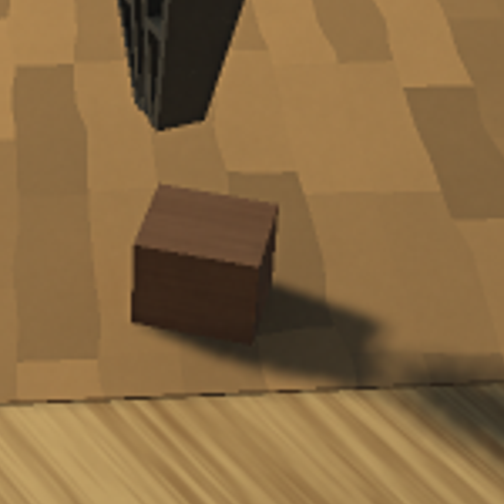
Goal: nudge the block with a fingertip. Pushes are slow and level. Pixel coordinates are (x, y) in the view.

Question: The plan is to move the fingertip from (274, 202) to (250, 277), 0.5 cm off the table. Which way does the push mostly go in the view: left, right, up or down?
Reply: down

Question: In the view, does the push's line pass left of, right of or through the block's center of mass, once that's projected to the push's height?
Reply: Right of it

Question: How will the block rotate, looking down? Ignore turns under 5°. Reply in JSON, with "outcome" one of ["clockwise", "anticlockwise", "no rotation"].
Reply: {"outcome": "clockwise"}
